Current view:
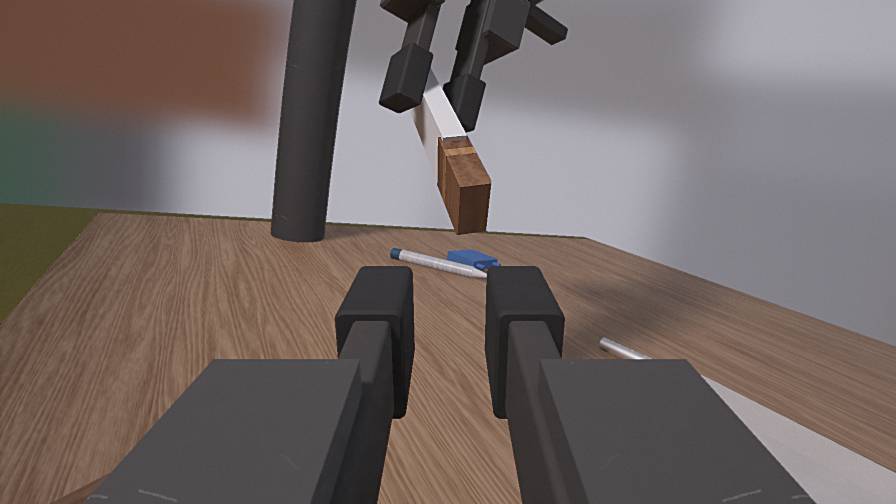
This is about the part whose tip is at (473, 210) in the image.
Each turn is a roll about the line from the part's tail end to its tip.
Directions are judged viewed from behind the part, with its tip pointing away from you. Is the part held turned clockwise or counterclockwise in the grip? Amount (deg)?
30.6° clockwise
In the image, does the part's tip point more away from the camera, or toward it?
toward
